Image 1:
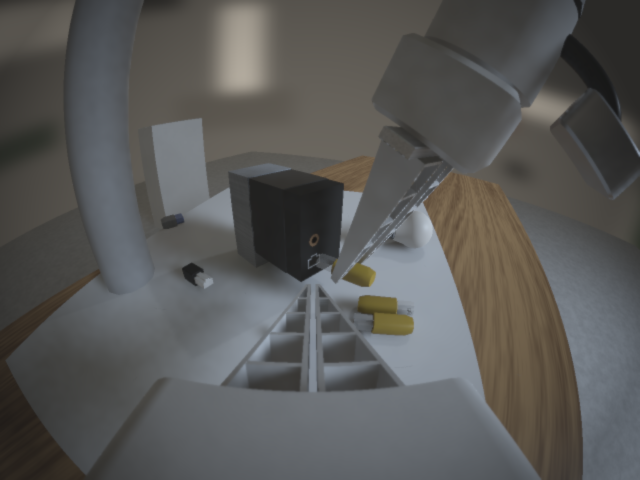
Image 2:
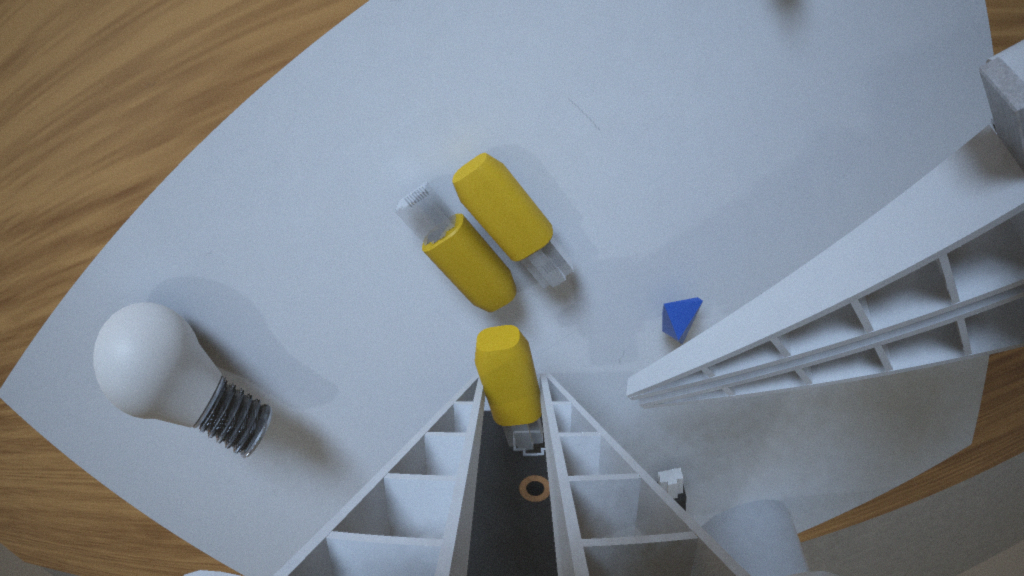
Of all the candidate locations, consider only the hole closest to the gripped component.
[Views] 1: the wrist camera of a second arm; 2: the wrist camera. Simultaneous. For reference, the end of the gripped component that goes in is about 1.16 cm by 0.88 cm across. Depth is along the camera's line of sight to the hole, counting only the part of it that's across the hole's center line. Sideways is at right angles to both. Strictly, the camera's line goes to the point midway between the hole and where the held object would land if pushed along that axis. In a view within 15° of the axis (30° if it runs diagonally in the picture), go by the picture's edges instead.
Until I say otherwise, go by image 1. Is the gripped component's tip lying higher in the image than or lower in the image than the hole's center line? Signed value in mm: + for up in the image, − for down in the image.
3.6

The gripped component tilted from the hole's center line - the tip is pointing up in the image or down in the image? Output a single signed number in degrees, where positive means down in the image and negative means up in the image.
7

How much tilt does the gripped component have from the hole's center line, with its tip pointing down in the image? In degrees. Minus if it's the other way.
7

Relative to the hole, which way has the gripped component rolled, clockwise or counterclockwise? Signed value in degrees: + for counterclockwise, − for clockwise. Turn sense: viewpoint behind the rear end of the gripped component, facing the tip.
-1

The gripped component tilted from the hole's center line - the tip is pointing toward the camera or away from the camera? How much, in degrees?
toward, 8°

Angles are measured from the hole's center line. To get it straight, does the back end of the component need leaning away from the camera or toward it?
Toward the camera

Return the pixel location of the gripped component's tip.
(320, 260)

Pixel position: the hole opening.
(313, 261)

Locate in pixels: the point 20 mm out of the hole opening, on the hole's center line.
(331, 271)

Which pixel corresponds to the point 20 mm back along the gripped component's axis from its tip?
(341, 268)

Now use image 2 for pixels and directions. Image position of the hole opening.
(532, 440)

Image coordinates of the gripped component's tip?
(526, 437)

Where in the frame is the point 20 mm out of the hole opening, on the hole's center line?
(534, 403)

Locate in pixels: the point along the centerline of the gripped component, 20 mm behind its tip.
(515, 400)

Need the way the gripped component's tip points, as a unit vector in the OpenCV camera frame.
[0.19, 0.79, 0.58]

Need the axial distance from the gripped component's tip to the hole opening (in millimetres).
5.0 mm

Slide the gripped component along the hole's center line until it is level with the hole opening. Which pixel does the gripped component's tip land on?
(525, 446)

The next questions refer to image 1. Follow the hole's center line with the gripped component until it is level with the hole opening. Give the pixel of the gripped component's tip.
(316, 257)

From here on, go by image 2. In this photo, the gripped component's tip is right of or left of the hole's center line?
left

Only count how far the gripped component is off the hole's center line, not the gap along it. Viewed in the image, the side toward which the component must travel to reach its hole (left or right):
Right
